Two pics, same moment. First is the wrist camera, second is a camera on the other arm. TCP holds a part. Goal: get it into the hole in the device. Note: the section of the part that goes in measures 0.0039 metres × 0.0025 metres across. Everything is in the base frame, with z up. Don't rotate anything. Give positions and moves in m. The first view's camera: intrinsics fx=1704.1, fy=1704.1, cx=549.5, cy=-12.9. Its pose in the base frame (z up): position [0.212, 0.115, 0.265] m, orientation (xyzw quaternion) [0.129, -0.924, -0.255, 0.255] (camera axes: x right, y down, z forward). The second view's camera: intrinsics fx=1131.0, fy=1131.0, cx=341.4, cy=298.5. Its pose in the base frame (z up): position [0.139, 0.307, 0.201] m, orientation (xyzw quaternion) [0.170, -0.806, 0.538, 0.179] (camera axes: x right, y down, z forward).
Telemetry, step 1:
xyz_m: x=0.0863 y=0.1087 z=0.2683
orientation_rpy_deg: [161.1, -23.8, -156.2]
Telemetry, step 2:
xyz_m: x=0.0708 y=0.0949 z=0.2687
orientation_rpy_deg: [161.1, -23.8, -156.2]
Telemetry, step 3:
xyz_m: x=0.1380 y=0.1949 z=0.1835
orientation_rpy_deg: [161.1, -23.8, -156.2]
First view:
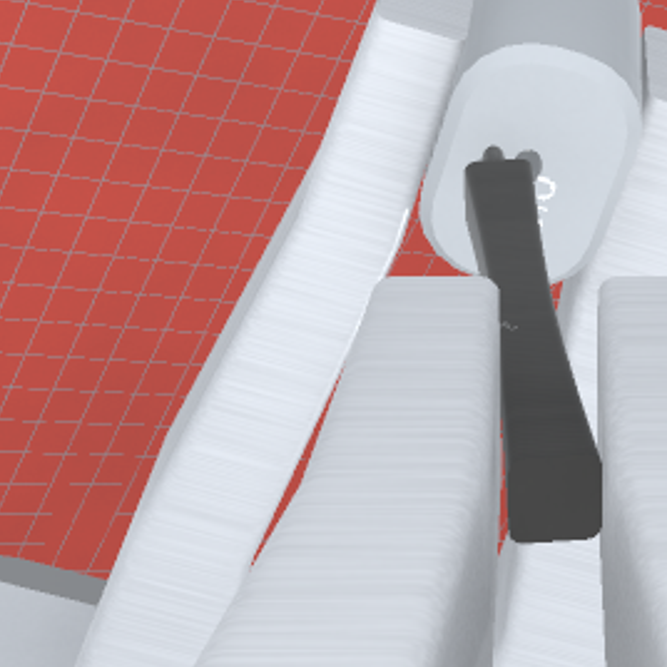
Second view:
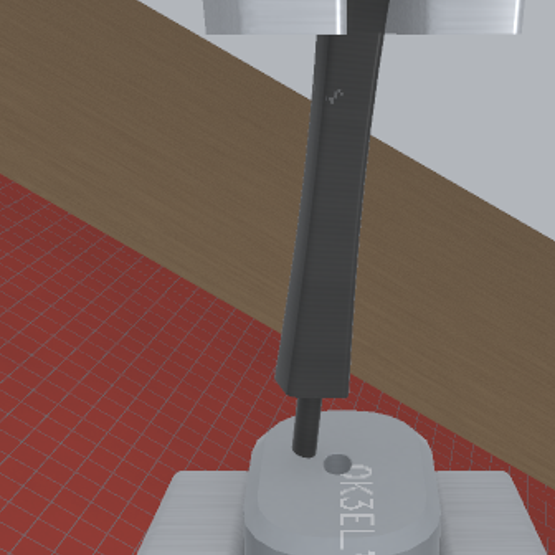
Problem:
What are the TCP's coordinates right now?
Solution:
x=0.1380 y=0.1949 z=0.1835
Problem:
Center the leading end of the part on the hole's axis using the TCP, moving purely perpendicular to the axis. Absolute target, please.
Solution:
x=0.1349 y=0.1950 z=0.1852
